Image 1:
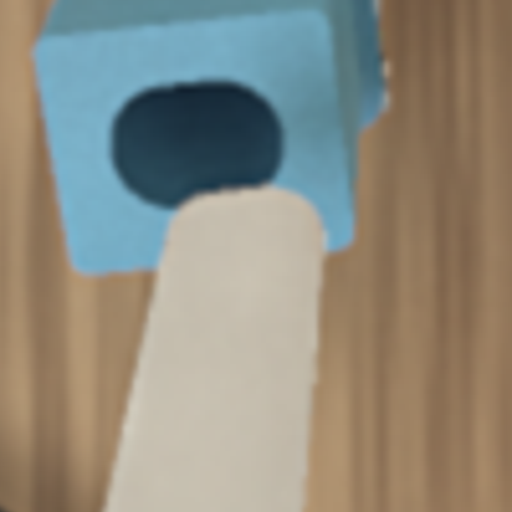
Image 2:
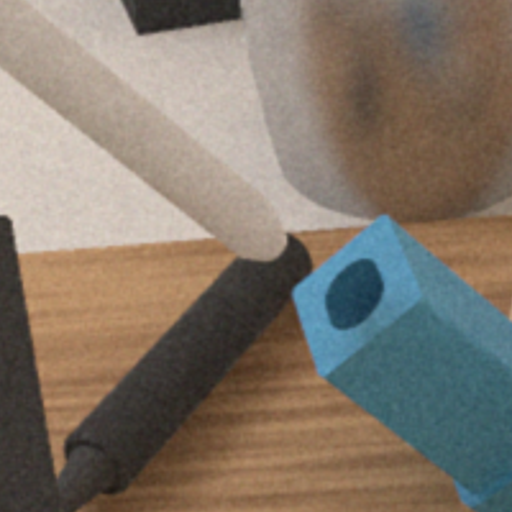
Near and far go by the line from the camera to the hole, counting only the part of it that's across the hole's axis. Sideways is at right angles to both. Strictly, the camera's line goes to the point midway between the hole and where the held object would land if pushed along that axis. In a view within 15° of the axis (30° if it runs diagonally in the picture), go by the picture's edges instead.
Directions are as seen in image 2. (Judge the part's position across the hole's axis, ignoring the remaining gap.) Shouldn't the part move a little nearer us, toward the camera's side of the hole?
No
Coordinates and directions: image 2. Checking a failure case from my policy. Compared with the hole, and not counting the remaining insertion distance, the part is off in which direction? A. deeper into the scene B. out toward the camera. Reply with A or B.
B
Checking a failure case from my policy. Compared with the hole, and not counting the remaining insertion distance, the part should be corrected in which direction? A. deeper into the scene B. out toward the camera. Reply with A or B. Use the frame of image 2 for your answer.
A
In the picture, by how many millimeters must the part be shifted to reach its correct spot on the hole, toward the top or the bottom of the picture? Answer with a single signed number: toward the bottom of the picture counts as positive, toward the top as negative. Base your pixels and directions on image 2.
-1.6 mm
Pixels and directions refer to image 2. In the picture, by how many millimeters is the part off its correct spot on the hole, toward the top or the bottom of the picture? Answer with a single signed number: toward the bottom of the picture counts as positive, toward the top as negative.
+1.6 mm
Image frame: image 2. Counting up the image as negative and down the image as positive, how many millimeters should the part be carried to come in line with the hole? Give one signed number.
-1.6 mm
